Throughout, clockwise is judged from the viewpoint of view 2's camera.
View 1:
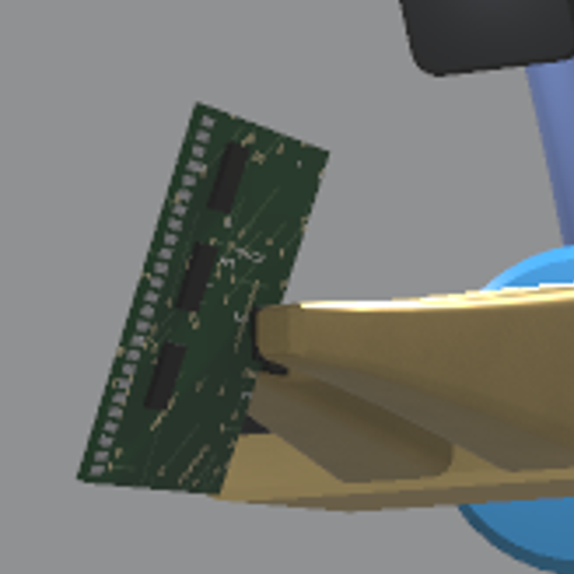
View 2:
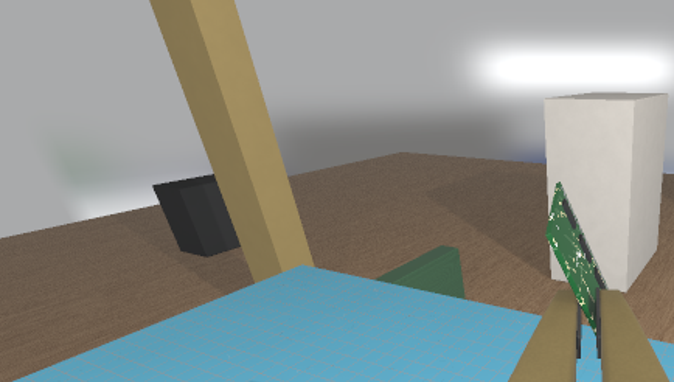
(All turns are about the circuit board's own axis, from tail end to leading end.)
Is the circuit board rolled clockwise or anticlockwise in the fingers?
anticlockwise
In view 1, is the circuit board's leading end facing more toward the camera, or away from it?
toward
